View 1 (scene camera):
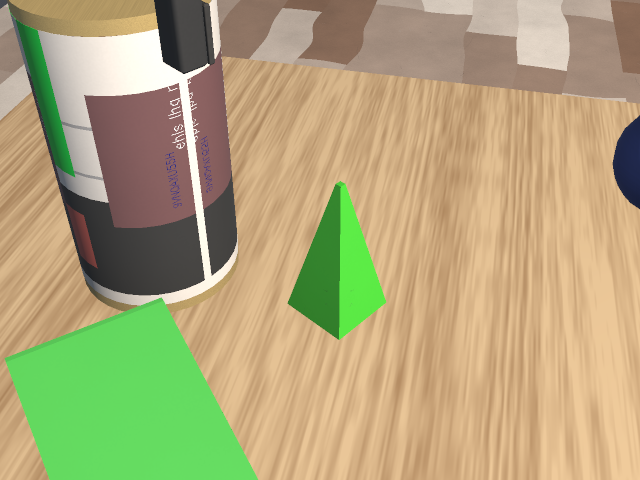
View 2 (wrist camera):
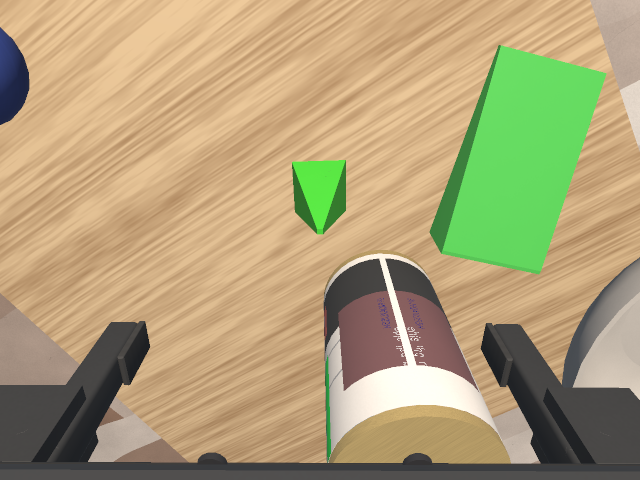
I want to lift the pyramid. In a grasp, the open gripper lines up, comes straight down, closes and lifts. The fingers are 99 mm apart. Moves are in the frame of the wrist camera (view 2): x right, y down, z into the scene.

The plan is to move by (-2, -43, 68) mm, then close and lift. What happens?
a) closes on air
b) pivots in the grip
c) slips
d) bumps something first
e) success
e

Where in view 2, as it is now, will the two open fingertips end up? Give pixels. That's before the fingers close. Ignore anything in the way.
(202, 205) and (422, 207)

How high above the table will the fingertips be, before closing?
42 mm
